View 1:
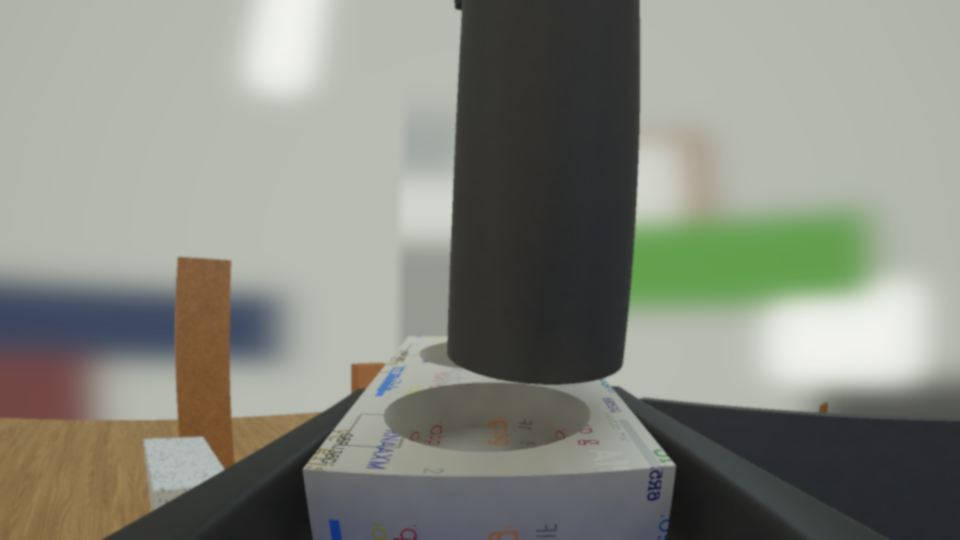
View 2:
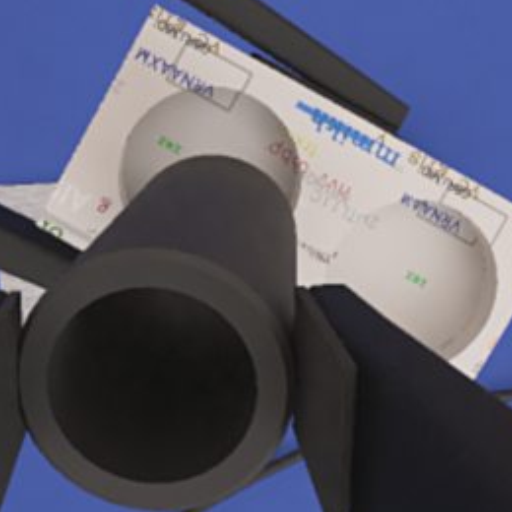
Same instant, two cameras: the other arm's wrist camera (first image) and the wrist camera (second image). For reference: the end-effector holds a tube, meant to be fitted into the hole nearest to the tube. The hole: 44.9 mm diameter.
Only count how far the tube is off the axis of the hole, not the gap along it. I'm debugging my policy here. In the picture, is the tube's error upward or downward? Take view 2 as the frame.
Downward
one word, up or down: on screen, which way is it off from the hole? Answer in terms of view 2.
down
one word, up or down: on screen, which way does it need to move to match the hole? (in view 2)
up
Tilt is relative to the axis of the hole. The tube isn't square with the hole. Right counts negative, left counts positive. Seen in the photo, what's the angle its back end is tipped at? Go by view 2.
5°
